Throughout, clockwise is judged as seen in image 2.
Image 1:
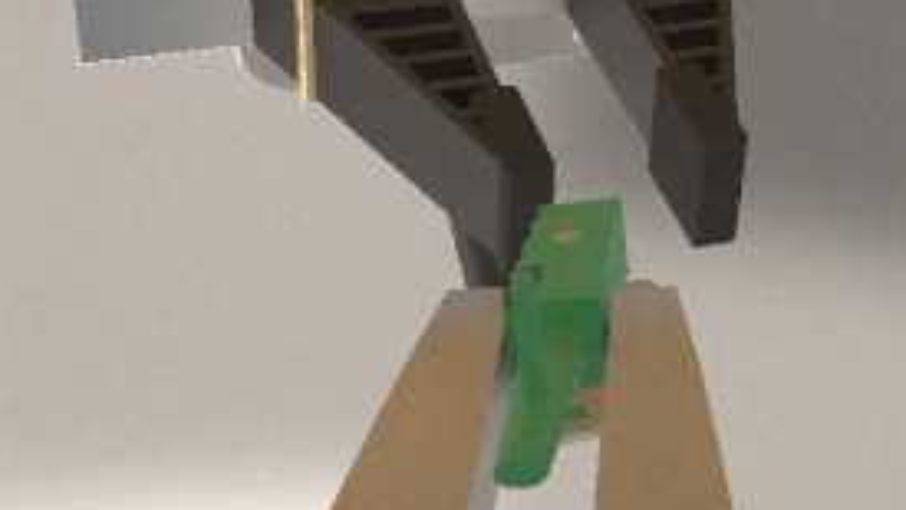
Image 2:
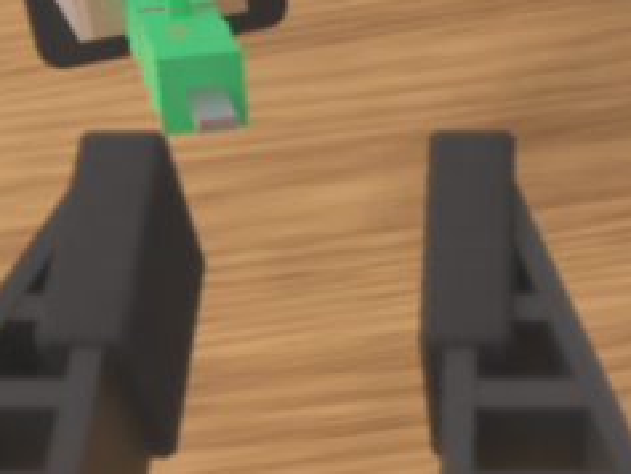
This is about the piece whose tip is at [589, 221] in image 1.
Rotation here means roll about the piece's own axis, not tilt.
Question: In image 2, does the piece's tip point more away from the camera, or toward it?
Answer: Toward
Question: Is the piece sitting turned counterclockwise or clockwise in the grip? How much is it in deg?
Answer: 5° clockwise
